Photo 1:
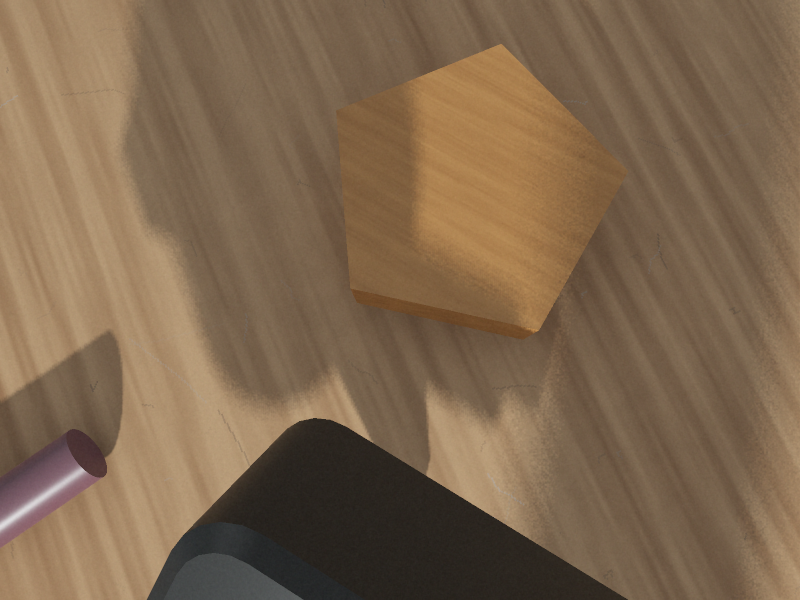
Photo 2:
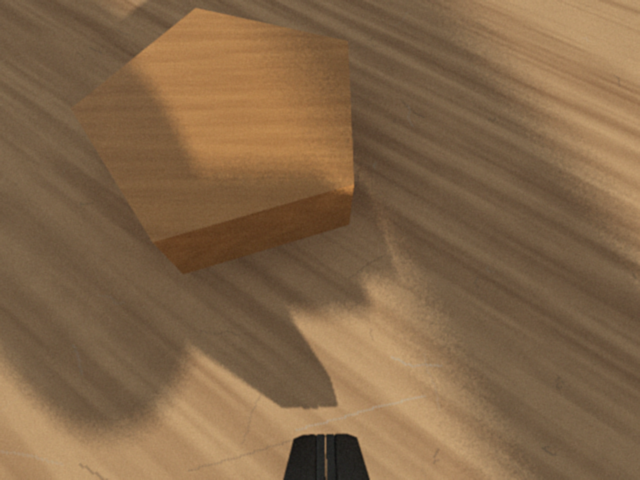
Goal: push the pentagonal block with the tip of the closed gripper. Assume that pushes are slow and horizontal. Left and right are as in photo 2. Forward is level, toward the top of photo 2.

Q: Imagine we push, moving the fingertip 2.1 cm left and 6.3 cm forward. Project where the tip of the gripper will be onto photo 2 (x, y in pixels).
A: [254, 203]

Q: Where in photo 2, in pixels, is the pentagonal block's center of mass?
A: [233, 133]

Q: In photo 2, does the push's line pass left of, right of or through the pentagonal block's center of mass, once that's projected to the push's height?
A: Through it

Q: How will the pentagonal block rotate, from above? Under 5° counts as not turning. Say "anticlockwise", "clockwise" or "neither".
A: neither
